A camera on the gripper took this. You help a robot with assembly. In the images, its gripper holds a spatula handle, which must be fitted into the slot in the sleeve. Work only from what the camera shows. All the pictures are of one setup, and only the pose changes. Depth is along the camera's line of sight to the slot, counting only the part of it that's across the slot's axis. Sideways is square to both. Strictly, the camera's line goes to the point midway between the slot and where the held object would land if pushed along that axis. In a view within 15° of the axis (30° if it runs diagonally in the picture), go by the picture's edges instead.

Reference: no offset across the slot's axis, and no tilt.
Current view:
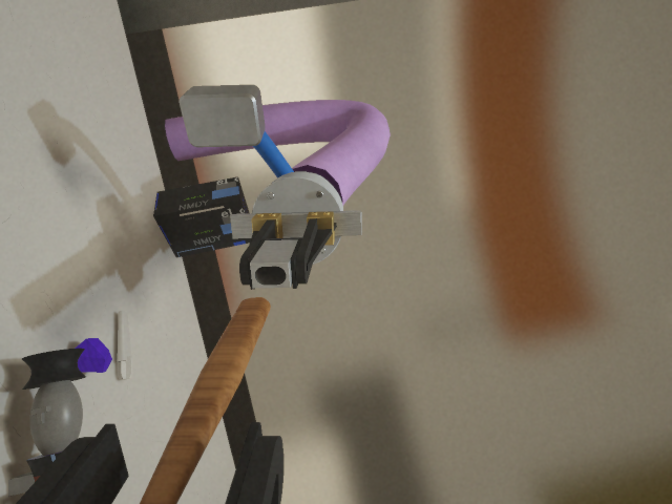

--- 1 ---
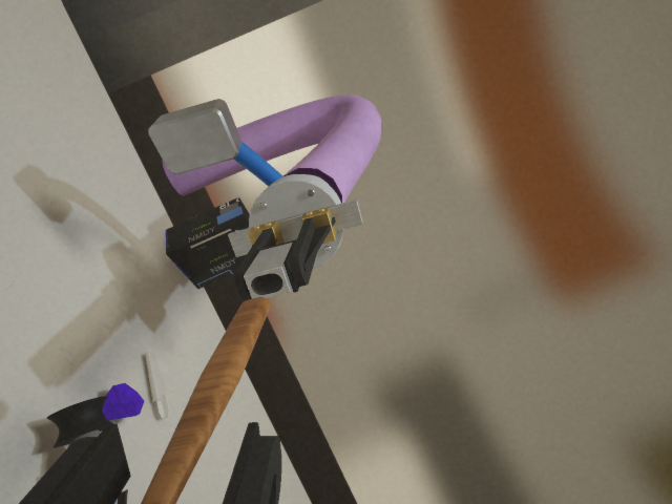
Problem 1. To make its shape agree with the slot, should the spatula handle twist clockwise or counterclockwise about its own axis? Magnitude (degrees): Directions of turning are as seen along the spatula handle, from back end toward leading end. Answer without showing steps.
0 degrees
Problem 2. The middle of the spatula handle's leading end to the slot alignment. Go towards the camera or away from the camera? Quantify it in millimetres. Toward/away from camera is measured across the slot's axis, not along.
away, 0.6 mm

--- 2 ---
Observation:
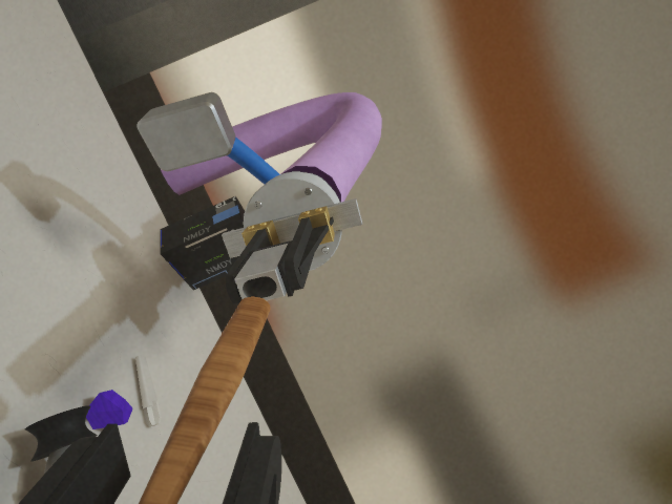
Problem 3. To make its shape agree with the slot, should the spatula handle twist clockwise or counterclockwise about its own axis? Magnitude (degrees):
counterclockwise, 26 degrees
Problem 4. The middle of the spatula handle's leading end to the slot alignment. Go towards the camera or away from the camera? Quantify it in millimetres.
towards, 1.5 mm

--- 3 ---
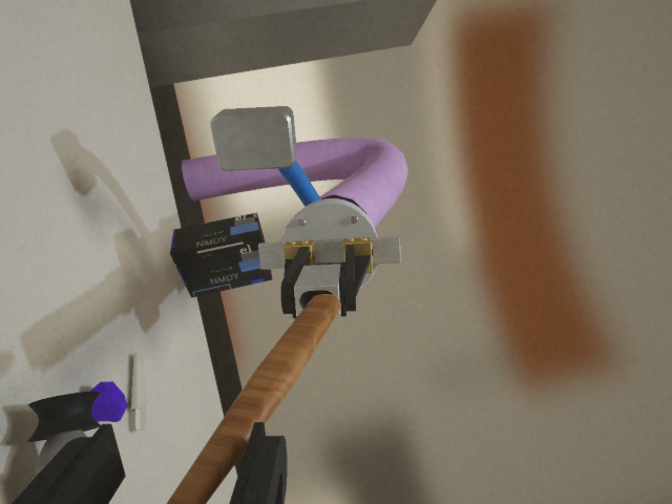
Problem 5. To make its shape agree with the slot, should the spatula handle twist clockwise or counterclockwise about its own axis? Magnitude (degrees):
counterclockwise, 2 degrees
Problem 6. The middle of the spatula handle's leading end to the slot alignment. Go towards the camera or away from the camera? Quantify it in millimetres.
away, 4.5 mm

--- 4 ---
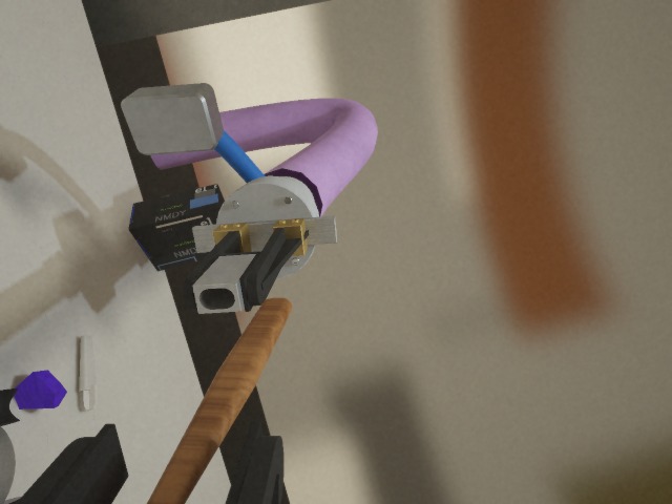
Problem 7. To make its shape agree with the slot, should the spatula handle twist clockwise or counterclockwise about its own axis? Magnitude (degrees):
counterclockwise, 3 degrees
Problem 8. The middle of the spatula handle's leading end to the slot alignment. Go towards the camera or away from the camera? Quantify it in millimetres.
away, 13.0 mm

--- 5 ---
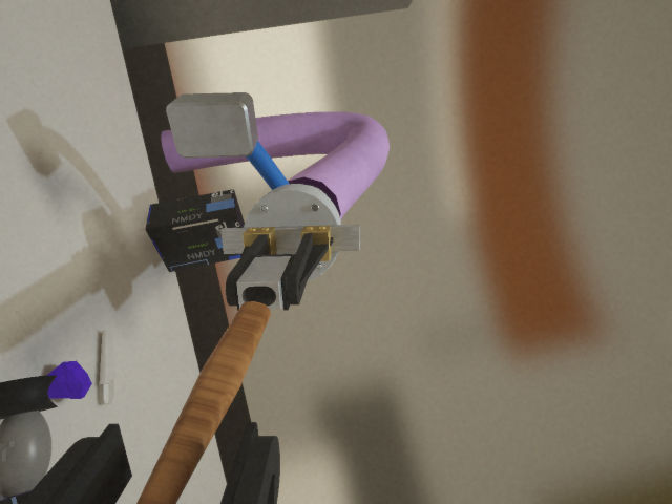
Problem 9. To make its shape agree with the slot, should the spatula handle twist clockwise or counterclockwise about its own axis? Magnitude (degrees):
counterclockwise, 18 degrees

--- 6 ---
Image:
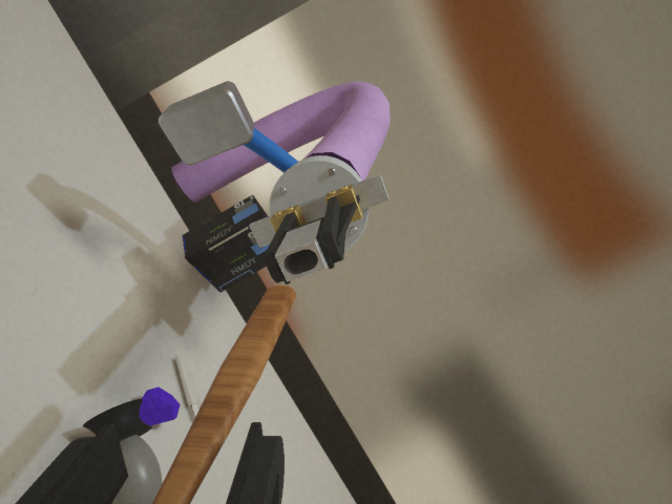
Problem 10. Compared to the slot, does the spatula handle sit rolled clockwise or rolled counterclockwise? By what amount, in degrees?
clockwise, 19 degrees
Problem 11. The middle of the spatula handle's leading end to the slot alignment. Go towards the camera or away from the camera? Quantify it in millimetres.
towards, 8.8 mm

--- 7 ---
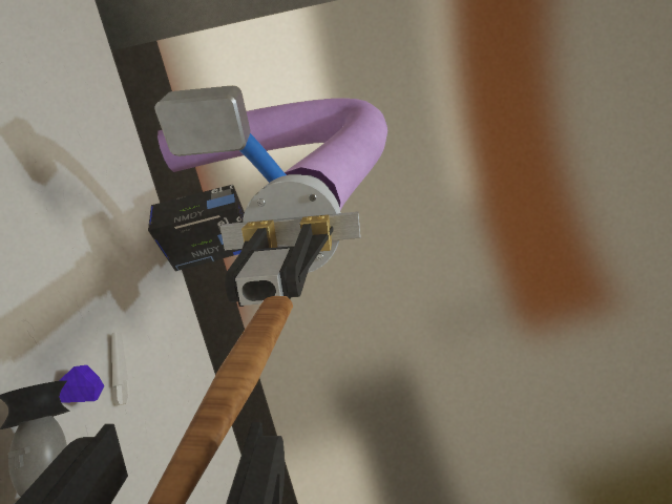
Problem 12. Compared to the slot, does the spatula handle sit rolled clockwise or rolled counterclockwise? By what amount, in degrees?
clockwise, 4 degrees
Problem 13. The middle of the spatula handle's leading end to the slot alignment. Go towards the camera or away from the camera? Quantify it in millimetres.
away, 5.5 mm
